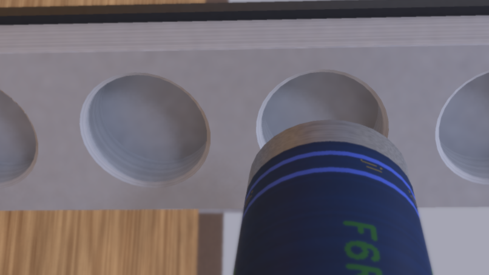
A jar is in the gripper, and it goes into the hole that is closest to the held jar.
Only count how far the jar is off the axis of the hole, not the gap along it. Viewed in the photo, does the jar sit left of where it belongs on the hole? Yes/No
No
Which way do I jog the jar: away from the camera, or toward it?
away
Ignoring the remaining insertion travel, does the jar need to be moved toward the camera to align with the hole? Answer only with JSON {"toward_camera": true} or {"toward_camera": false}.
{"toward_camera": false}
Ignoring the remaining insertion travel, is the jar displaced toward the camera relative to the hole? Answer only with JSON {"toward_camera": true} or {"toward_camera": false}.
{"toward_camera": true}
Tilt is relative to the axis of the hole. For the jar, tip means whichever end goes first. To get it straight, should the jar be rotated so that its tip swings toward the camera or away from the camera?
Away from the camera
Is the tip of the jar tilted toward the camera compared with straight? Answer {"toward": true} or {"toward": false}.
{"toward": true}
